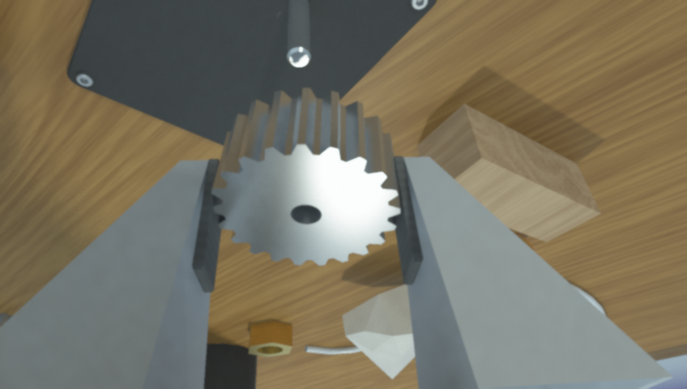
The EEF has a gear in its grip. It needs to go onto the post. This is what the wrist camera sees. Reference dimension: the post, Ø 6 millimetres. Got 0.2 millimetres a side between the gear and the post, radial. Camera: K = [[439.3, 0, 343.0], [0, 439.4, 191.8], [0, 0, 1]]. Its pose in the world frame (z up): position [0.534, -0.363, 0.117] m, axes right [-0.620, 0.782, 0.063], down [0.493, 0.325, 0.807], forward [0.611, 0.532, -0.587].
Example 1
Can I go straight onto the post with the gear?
Not yet. Swing the gear's back end 4° to the right and 6° further from the camera, pivoting on its leading end. Move the gear 2.3 mm to the left and 5.2 mm nearer to the camera. Then push it straight on.

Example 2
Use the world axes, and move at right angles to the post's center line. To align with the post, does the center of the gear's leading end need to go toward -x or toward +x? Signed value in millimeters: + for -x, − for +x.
3.0

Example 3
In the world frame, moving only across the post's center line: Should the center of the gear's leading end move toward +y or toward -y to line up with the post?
-y

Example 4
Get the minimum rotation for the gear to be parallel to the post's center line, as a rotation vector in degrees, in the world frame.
[-6, 2, 0]

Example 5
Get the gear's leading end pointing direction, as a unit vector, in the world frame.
[0.04, 0.11, -0.99]
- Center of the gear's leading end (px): (310, 158)
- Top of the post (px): (299, 59)
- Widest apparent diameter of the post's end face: 18 px
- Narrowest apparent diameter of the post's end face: 15 px
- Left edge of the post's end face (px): (289, 59)
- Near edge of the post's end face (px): (298, 51)
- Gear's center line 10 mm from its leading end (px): (307, 190)
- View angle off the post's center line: 37°
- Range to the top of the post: 11.8 cm
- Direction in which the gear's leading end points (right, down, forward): [0.00, -0.74, 0.67]
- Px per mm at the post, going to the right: 3.9
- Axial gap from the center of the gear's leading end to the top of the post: 28.8 mm
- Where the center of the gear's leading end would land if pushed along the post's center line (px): (308, 75)
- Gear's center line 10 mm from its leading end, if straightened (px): (311, 193)
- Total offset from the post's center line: 5.7 mm
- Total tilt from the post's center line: 7°
